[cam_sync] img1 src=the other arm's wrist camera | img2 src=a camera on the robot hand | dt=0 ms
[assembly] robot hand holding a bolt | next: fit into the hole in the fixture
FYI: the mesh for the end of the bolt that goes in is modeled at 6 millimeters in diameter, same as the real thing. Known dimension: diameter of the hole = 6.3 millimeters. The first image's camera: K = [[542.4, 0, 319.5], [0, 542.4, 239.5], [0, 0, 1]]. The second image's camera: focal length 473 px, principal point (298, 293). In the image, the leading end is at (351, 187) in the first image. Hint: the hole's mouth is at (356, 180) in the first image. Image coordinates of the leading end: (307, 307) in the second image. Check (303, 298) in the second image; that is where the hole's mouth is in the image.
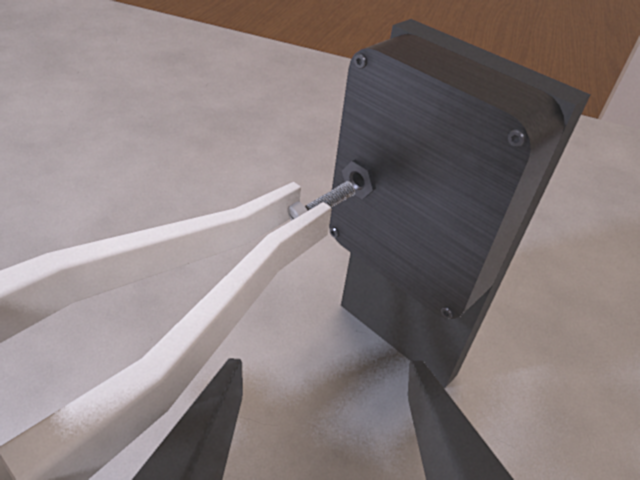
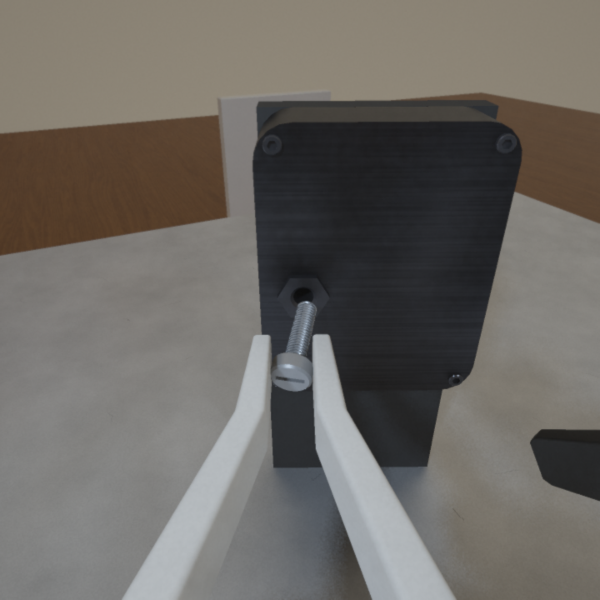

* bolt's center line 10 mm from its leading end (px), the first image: (330, 199)
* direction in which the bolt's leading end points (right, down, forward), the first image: [0.82, -0.49, 0.29]
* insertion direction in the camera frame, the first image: [0.69, -0.44, 0.57]
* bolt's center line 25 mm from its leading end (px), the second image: (290, 376)
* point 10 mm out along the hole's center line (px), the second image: (304, 316)
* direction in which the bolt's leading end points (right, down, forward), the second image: [0.19, -0.69, 0.70]
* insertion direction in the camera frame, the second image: [-0.01, -0.51, 0.86]
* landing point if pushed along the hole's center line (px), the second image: (307, 299)
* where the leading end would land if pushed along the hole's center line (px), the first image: (358, 183)

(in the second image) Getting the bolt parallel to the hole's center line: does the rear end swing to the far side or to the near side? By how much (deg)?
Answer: near side, 14 deg

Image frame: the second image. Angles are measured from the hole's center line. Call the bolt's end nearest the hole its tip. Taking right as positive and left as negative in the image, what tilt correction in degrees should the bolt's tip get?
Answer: -12°

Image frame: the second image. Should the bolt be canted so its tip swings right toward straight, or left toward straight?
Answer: Left

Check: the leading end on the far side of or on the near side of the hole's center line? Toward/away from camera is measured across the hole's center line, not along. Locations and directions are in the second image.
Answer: far side

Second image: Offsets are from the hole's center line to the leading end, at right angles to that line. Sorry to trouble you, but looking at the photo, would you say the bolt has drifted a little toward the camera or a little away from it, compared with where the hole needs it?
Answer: away

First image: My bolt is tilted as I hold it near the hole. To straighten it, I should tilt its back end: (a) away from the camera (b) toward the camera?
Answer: b

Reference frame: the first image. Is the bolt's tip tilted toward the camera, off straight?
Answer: Yes.
